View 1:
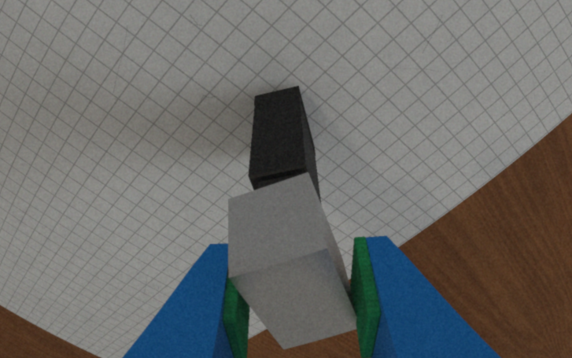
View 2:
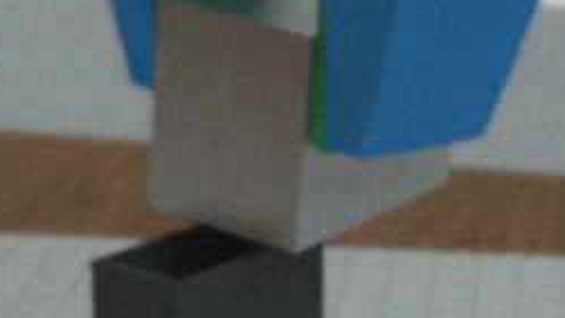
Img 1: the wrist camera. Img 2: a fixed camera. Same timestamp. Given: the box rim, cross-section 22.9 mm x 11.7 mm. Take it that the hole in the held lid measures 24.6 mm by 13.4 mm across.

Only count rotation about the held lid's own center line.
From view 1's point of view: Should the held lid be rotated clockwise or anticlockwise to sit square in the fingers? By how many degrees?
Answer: clockwise, 16°
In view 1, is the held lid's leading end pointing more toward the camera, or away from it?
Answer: away
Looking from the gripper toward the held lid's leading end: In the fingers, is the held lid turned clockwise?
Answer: no
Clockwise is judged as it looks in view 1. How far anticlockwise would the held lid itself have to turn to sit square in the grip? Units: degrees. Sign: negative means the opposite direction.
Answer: -16
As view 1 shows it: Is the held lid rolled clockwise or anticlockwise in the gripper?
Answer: anticlockwise
